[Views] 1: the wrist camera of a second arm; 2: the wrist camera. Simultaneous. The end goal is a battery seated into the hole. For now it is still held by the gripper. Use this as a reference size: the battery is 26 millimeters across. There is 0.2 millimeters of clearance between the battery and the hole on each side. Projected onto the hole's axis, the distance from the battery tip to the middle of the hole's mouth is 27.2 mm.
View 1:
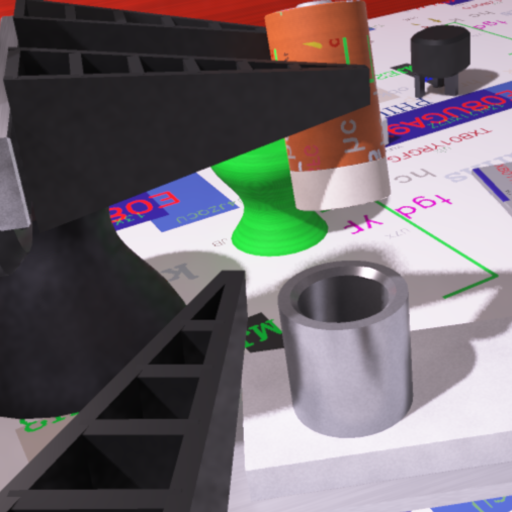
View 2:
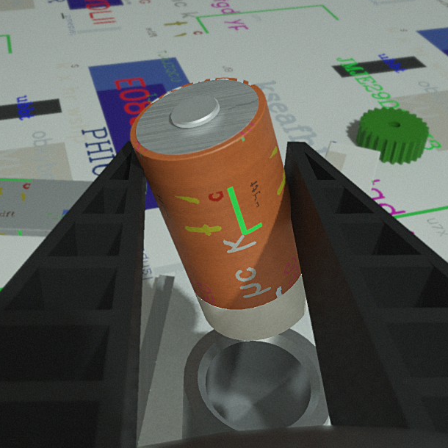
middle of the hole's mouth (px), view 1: (342, 293)
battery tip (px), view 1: (343, 201)
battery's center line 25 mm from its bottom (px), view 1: (329, 107)
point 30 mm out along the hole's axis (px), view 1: (333, 197)
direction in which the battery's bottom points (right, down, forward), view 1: [0.14, 0.95, 0.26]
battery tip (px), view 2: (257, 294)
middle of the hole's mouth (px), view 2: (258, 378)
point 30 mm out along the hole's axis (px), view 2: (270, 297)
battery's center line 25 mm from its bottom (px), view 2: (230, 214)
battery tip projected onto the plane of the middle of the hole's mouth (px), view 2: (248, 367)
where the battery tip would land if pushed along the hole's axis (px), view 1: (351, 286)
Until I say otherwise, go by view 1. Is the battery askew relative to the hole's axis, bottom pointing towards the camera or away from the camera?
towards
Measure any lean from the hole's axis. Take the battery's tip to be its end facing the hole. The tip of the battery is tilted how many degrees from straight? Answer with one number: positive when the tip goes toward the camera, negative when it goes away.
+17°
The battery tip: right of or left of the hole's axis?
right
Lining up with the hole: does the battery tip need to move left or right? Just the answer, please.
left
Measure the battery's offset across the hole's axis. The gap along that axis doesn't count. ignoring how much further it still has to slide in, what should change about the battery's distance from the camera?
make it closer
